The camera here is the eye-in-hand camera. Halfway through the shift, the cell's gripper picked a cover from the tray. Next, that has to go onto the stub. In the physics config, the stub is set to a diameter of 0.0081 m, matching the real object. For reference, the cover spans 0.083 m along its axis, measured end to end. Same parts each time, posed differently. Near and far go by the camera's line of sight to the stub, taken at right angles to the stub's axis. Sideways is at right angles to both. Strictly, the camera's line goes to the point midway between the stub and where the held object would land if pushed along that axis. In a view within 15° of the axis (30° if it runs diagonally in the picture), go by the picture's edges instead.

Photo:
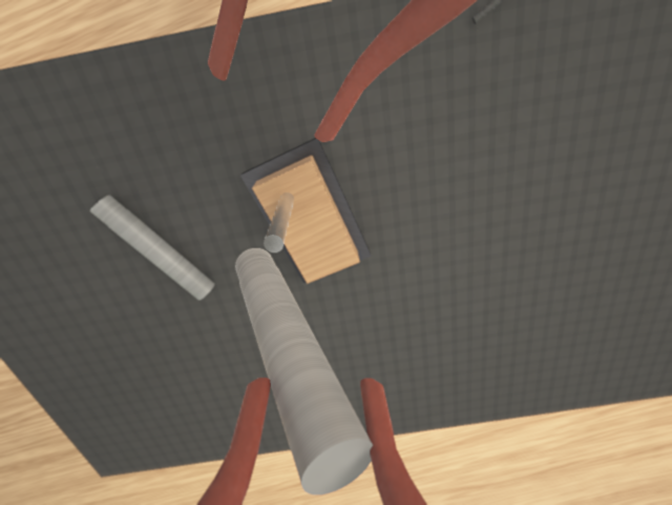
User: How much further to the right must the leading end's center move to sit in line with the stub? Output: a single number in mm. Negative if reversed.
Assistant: 5

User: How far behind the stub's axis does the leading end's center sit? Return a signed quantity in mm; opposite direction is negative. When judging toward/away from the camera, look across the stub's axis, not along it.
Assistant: 5
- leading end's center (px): (254, 264)

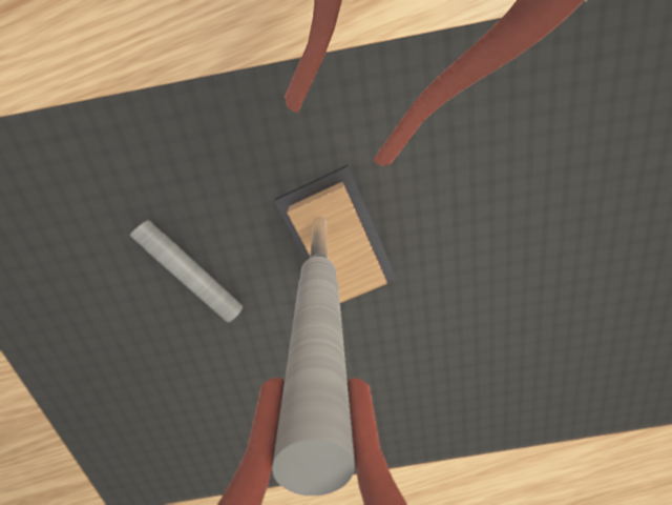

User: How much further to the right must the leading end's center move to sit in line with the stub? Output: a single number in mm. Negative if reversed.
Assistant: 0

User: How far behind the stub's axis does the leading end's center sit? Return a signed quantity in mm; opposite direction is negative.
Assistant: 0

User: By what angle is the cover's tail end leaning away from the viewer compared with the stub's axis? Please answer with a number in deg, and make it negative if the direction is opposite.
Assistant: 0.0
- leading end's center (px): (318, 272)

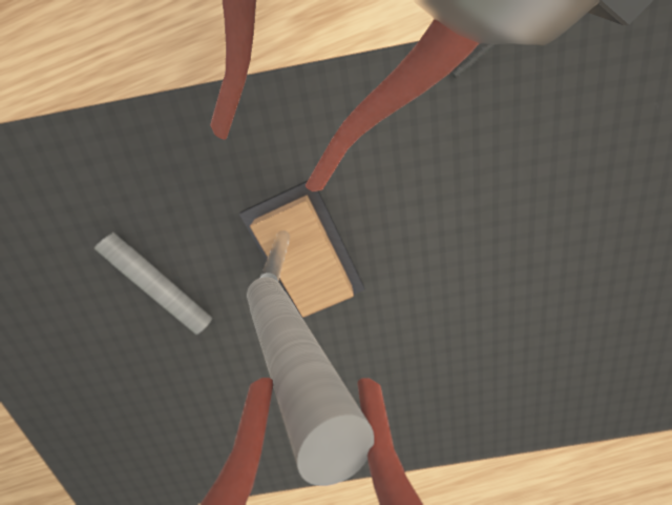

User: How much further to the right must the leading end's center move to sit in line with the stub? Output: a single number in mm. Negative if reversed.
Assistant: 0

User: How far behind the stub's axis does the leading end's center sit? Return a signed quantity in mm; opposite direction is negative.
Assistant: 0

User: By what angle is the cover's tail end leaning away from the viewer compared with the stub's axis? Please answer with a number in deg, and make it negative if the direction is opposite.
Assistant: -13.4
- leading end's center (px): (264, 293)

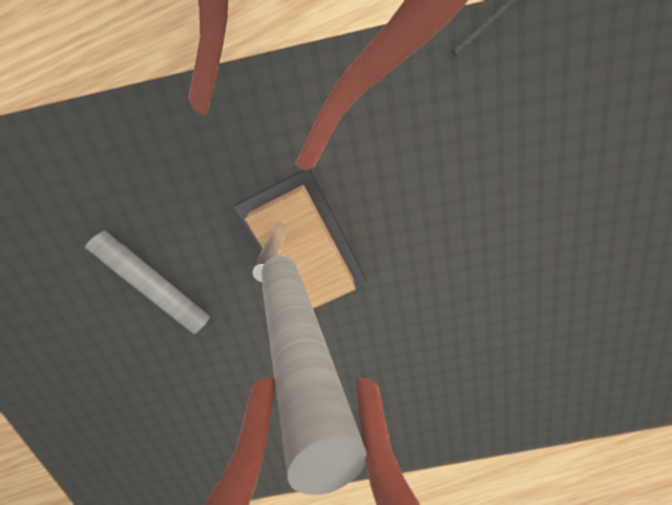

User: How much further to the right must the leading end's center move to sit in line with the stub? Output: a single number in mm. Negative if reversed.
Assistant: -6

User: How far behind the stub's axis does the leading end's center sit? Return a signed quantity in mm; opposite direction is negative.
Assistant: -4
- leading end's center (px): (279, 271)

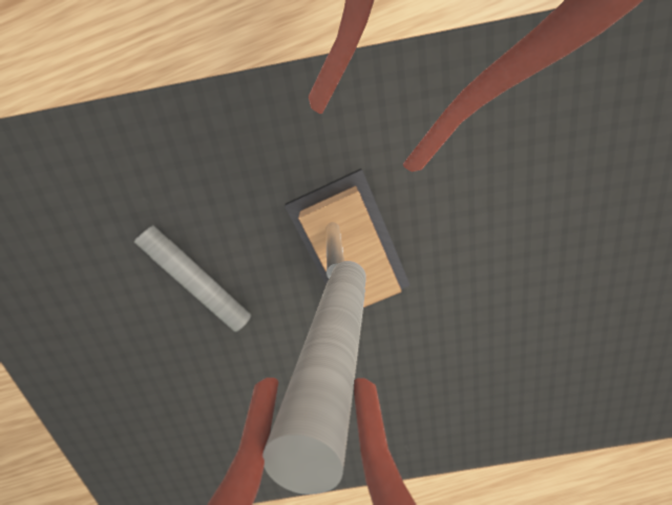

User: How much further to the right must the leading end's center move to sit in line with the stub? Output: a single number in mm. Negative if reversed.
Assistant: -5

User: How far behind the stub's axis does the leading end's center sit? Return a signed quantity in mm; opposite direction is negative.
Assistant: 2

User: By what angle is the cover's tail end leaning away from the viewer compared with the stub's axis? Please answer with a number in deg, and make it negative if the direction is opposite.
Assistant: -2.6
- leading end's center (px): (348, 276)

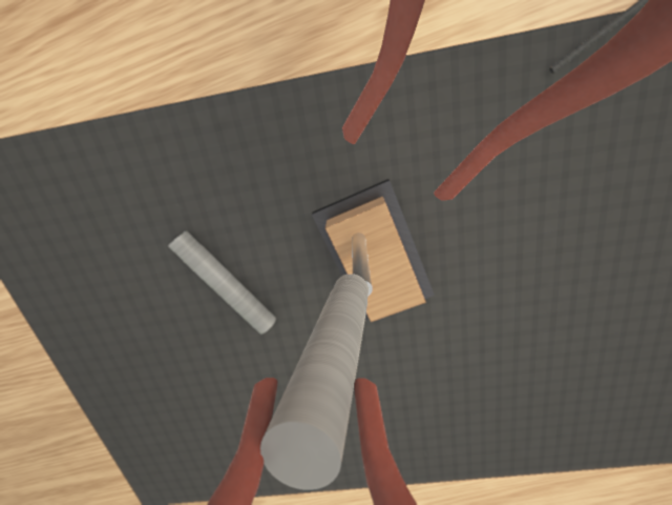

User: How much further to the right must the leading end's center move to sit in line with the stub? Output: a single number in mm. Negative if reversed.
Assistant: 5

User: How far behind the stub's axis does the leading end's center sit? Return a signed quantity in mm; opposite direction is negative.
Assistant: -1

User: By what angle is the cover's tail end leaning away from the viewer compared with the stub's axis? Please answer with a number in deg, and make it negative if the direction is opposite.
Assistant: -8.5
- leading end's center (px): (351, 290)

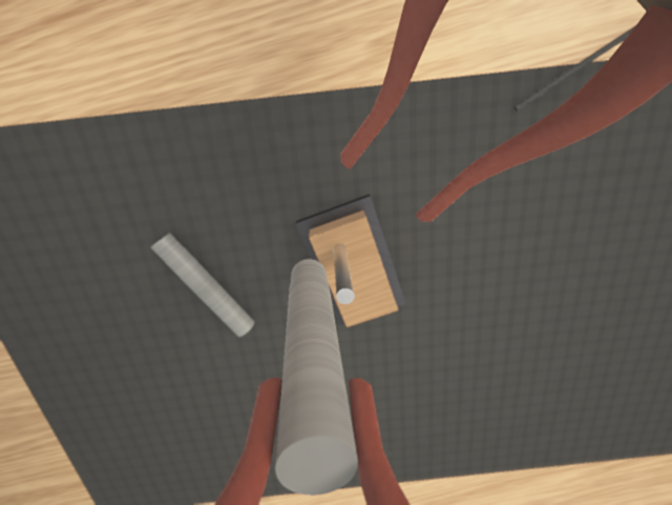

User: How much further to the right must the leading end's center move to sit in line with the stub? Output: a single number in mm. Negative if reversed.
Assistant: 15

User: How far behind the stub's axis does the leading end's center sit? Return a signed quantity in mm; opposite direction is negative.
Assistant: -16

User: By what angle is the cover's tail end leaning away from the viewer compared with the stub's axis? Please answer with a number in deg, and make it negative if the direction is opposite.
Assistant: -1.1
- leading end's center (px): (308, 275)

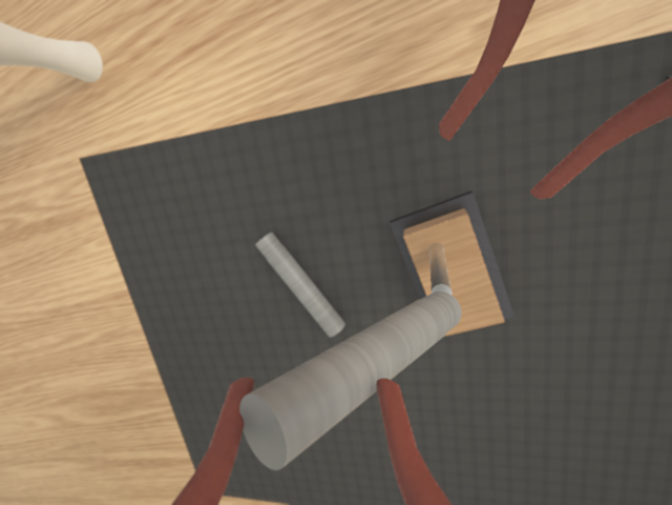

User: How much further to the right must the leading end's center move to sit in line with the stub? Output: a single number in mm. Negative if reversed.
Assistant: 0

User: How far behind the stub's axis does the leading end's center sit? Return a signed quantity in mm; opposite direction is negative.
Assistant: 0

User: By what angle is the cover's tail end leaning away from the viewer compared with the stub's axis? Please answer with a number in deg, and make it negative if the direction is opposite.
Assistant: -11.5
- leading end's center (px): (442, 309)
